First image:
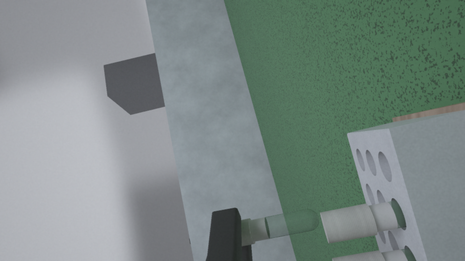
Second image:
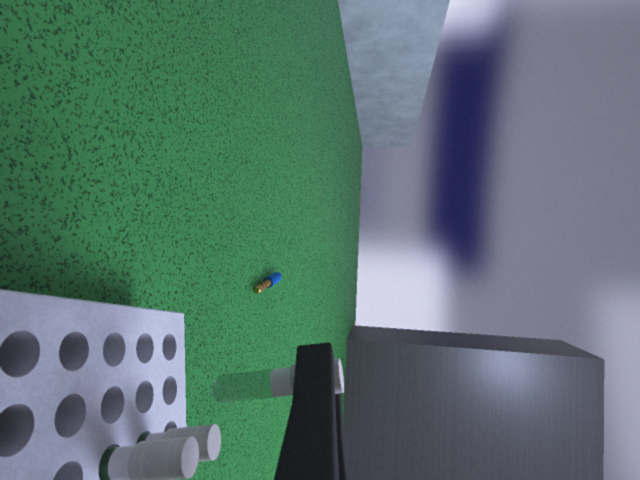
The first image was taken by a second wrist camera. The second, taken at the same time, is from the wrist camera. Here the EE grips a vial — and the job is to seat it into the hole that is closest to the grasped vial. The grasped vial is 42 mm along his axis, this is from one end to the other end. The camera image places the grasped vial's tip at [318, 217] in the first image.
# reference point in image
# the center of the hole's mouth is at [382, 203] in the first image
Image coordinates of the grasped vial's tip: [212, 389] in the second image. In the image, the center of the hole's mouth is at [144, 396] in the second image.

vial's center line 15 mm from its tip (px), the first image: [280, 225]
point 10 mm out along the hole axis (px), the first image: [354, 208]
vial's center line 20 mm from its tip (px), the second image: [273, 383]
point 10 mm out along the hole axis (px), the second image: [173, 393]
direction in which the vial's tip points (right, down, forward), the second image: [-0.98, 0.15, 0.12]
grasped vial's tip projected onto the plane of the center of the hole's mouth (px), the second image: [143, 397]
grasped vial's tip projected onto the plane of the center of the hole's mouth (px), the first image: [383, 205]

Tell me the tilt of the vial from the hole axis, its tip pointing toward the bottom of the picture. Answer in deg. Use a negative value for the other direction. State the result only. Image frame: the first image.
0

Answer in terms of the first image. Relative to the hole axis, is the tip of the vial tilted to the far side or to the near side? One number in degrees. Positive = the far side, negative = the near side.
0

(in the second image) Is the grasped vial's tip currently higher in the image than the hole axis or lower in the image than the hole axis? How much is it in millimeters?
0.3 mm lower
